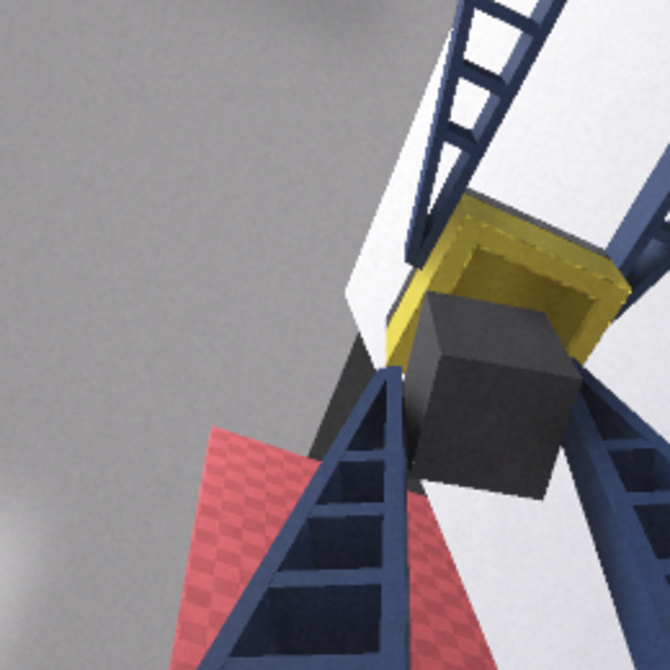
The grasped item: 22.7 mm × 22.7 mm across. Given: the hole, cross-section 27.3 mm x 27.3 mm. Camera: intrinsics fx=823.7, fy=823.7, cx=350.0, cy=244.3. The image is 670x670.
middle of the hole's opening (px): (505, 330)
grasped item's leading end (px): (470, 355)
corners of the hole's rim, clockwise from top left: (477, 248), (596, 301), (531, 406), (417, 357)
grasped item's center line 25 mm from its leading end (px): (491, 423)
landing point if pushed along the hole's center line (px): (464, 321)
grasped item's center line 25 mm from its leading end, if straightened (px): (484, 428)
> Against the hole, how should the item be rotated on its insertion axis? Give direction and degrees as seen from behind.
Clockwise 13°
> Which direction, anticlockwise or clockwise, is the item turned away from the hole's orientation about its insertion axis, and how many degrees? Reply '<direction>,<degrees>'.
anticlockwise,13
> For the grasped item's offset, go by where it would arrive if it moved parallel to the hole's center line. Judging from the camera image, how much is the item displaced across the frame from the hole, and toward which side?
7.8 mm toward the left
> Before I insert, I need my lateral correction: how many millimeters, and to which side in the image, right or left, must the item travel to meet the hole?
7.8 mm, right
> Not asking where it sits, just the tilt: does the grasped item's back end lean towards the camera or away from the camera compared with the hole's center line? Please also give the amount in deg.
towards, 1 degree
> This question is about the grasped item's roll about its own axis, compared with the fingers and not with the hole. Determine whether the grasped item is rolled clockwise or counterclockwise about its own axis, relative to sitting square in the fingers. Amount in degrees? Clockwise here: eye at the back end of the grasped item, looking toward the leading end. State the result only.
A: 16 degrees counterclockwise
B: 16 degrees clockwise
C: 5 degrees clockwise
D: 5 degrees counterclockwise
B
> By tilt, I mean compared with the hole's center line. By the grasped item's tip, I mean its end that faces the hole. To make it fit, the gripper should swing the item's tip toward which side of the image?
Right
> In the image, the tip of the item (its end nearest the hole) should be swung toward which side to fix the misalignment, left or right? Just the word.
right
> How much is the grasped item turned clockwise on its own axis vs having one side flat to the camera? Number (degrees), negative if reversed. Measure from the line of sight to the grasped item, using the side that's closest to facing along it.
29
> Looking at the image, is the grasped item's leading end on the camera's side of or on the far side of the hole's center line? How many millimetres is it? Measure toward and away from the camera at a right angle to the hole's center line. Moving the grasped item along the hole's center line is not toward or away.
camera's side, 4.0 mm
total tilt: 3 degrees
